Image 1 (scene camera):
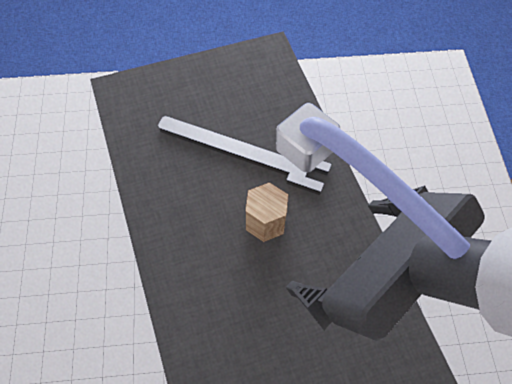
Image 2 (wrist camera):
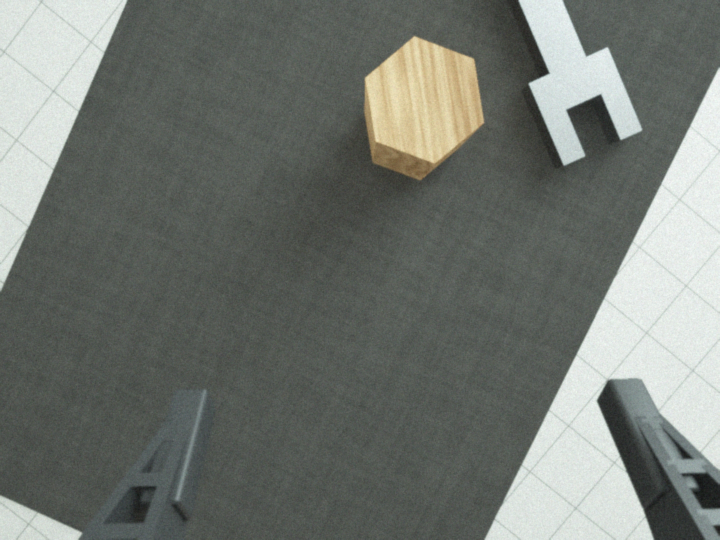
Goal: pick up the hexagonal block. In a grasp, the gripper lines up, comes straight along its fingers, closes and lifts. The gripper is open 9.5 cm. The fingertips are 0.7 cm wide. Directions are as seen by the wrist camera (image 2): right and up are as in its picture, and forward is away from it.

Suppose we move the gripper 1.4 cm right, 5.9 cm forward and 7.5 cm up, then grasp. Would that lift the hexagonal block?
No

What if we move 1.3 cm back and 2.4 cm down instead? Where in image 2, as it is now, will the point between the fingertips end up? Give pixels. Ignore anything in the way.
[411, 517]

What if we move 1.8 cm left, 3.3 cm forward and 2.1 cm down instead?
[337, 434]

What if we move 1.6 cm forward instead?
[400, 380]

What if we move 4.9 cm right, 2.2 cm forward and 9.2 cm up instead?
[567, 60]

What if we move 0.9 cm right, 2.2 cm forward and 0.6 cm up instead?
[431, 353]

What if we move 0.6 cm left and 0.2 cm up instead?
[380, 385]

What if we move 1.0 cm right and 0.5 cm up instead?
[448, 376]
